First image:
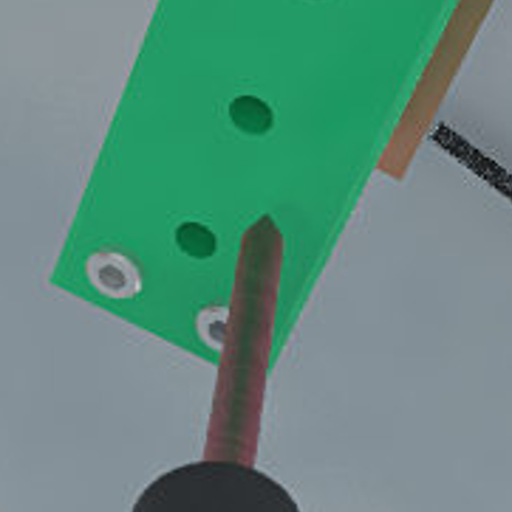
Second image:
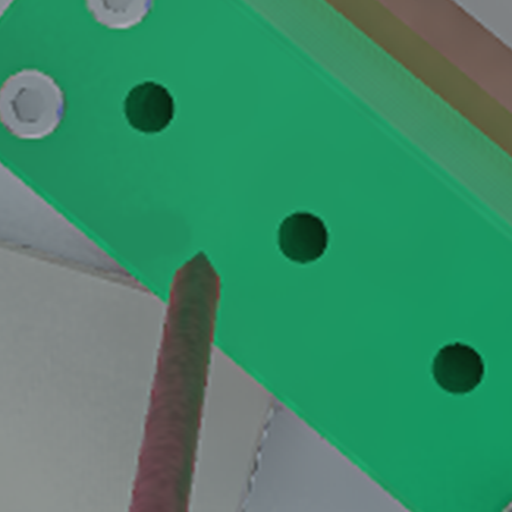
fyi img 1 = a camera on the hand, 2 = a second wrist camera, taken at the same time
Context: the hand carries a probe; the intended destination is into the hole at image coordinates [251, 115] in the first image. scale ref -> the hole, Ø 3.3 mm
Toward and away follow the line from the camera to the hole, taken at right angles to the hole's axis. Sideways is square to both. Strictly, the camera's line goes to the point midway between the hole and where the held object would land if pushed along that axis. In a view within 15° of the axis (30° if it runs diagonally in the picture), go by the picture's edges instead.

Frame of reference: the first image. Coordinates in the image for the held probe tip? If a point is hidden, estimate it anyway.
(266, 216)
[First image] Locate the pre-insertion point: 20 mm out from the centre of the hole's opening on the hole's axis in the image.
(149, 283)
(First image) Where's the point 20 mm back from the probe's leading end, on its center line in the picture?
(246, 349)
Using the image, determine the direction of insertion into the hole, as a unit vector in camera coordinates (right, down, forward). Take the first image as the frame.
[0.28, -0.56, 0.78]
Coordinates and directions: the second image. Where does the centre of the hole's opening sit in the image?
(302, 237)
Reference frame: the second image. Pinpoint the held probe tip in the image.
(201, 254)
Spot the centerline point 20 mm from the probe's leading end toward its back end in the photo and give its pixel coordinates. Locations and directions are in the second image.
(176, 401)
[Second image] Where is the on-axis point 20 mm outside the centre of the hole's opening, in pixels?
(246, 271)
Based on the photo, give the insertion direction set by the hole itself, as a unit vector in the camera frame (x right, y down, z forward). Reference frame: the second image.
[0.15, -0.09, 0.98]
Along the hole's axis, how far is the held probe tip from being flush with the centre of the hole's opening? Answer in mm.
4.5 mm
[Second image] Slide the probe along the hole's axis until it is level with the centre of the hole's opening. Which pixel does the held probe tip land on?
(215, 247)
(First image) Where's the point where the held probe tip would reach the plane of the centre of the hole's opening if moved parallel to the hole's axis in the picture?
(286, 180)
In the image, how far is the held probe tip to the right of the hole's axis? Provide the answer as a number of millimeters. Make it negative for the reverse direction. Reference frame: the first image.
4.5
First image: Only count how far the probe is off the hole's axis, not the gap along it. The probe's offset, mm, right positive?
4.5 mm
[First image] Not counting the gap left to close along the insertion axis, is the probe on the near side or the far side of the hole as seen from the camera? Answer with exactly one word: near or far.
far
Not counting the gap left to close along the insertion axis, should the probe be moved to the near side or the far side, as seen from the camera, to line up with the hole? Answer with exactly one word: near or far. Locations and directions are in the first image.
near
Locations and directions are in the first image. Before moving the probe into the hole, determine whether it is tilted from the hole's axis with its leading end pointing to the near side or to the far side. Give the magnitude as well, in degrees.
18° to the far side
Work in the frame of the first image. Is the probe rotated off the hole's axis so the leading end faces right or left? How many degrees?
8° left
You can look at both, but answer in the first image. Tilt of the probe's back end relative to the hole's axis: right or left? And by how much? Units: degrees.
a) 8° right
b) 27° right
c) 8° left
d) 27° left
a
